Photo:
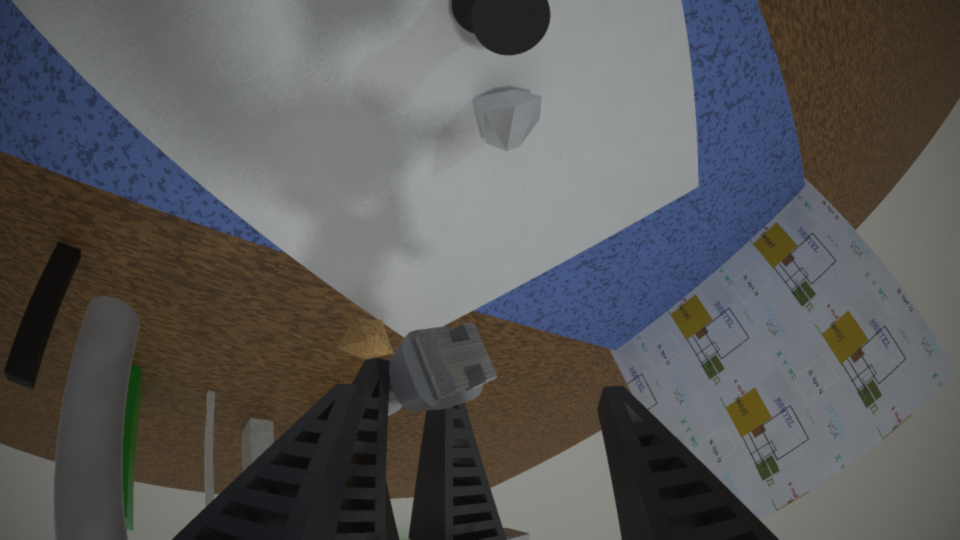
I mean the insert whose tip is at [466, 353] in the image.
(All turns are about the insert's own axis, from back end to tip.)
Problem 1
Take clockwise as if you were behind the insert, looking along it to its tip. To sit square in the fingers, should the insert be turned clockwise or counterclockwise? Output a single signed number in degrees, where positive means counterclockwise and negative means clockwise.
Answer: 19.8
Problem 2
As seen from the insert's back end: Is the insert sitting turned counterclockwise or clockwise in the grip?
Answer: clockwise
